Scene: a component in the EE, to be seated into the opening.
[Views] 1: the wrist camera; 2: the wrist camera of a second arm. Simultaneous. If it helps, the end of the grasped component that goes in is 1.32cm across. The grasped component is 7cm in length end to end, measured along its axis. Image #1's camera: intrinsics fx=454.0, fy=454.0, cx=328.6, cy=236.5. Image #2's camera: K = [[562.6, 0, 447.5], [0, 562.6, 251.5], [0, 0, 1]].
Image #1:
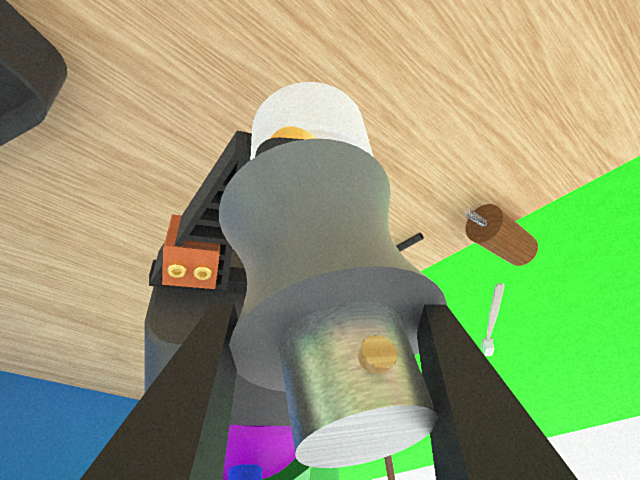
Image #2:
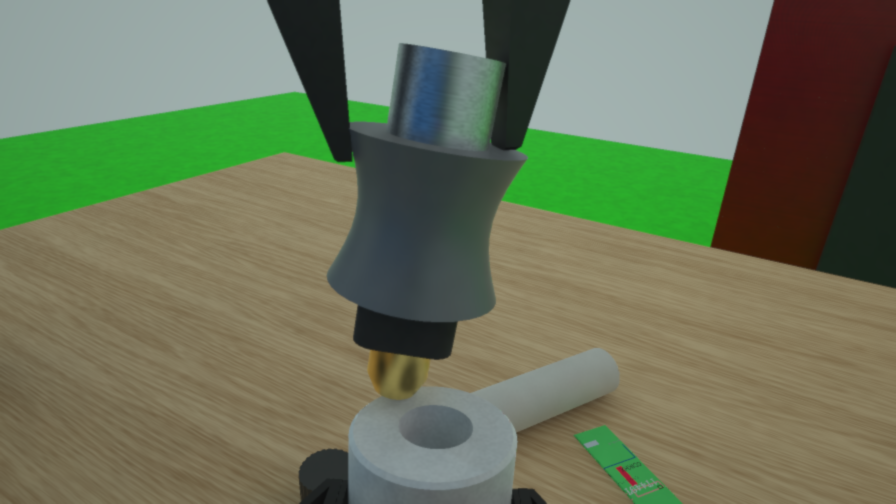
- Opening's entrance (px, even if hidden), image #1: x=316, y=181
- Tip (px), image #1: x=289, y=142
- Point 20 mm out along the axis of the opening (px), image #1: x=322, y=233
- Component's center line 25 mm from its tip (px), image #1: x=307, y=213
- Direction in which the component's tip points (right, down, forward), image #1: [-0.21, -0.71, 0.67]
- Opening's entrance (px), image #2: x=435, y=425
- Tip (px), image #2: x=394, y=387
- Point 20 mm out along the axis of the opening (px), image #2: x=440, y=335
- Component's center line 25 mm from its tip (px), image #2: x=413, y=282
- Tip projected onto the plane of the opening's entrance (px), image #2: x=394, y=394
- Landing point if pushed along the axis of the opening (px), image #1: x=289, y=139
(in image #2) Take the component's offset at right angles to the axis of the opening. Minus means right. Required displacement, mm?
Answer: -8.9 mm
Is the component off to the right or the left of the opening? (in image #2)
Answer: It's off to the left.
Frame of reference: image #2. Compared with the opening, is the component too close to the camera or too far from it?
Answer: Too far
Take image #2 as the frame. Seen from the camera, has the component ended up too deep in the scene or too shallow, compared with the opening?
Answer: Too deep
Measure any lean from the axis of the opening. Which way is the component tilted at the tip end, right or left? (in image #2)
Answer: Left
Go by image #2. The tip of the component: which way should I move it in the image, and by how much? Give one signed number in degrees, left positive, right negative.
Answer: -7°
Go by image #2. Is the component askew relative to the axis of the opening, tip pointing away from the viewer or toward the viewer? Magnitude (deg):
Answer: 1° away
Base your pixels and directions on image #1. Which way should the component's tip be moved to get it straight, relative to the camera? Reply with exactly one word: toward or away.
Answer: away
